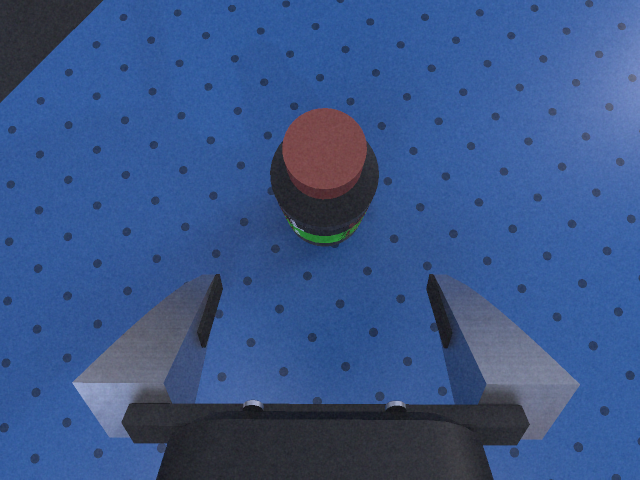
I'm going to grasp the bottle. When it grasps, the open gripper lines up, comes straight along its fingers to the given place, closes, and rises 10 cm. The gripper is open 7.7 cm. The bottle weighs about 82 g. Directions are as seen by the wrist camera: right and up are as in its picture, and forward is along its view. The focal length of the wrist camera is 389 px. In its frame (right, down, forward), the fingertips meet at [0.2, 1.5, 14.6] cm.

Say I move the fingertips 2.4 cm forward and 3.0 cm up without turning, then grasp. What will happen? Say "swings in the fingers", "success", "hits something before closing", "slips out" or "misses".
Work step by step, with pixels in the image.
Open fingertips: [235, 206] and [412, 205]
Their height above the table: 4.9 cm
Way in: clear.
The fingers overlap it by 1.9 cm from their tips.
Width at the pads: 4.0 cm
Once gripped, the pads press on it about 20° from head-on.
Weight: about 82 g
Center of mass: [324, 189]
The pads can hold that.
Answer: success
